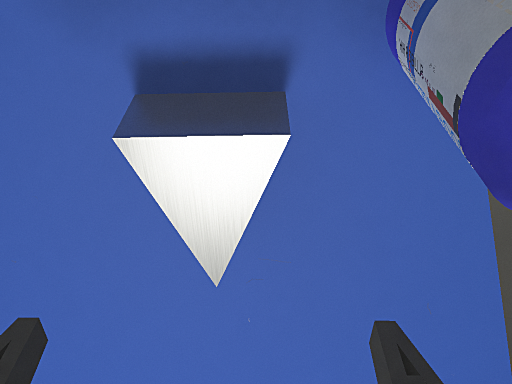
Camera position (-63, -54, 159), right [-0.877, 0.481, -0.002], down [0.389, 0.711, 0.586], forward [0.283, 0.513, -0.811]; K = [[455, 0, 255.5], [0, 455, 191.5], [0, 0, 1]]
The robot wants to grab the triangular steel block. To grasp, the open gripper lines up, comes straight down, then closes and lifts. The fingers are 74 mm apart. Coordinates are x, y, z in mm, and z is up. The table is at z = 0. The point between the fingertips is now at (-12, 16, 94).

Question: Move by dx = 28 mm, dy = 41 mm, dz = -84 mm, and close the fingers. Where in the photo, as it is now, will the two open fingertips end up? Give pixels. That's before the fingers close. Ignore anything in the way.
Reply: (135, 242) and (303, 244)

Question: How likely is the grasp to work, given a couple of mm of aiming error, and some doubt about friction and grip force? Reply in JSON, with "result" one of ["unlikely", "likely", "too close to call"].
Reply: {"result": "too close to call"}
